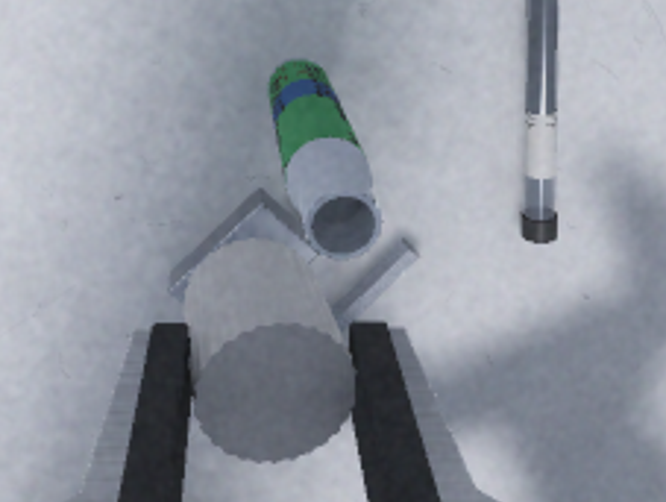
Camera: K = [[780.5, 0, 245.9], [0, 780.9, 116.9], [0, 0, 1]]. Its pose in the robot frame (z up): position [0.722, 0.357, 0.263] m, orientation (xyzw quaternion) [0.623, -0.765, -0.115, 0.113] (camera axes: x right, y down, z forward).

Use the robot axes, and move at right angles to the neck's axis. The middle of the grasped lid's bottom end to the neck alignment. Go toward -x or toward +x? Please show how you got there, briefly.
Move to the right ≈ 20.4 mm, along [0.00, -1.00, 0.00]
Move further from the camera ≈ 7.2 mm, along [-1.00, 0.00, 0.00]
x: 20.4 × 0.0 + 7.2 × -1.0 = -7.2 mm
=> -x

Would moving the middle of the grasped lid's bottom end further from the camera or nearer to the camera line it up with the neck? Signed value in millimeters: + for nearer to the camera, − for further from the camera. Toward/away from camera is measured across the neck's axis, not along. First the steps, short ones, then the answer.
Leading end at (251, 299), neck at (343, 225)
Gap along the axis ≈ 34.5 mm
Pushed straight on, it lands at (245, 214)
Its miss has a component of 29.9 px nearer to the camera
Scale that way ≈ 4.15 px/mm
Offset = 29.9 / 4.15 = 7.2 mm
=> -7.2

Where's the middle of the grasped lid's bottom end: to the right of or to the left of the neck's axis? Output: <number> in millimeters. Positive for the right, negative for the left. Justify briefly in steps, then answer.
Leading end at (251, 299), neck at (343, 225)
Gap along the axis ≈ 34.5 mm
Pushed straight on, it lands at (245, 214)
Its miss has a component of 93.5 px to the left
Scale that way ≈ 4.59 px/mm
Offset = 93.5 / 4.59 = 20.4 mm
=> -20.4

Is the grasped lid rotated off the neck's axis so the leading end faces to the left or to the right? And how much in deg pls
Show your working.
Leading end at (251, 299)
20 mm back along its center line: (270, 369)
If it were straight, that would be at (256, 371)
The difference has a component of 14.0 px to the right
At about 6.61 px/mm, that's 14.0 / 6.61 = 2.1 mm
Its tail end leans asin(2.1 / 20) = 6° that way, so its leading end points to the left
=> Left, 6 degrees

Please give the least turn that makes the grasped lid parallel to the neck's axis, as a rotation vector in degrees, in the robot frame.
[-6, 1, 0]

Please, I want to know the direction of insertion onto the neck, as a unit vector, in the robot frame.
[0.00, 0.00, -1.00]

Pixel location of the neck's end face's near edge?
(337, 190)

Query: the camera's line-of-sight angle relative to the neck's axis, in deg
28 degrees

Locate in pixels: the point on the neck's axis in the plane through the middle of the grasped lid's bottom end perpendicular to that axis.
(372, 313)

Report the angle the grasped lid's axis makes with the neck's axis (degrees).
6 degrees
